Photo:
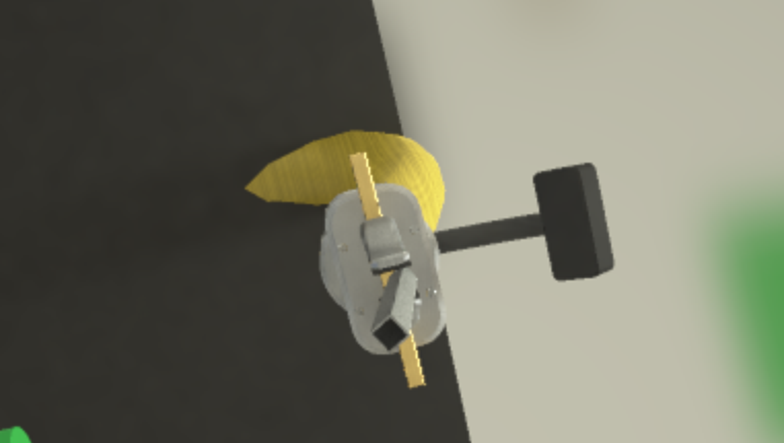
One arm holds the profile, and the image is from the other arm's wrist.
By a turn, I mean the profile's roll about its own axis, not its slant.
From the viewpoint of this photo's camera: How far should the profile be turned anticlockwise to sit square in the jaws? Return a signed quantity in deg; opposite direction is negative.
-28
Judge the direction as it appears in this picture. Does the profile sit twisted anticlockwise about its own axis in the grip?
Yes
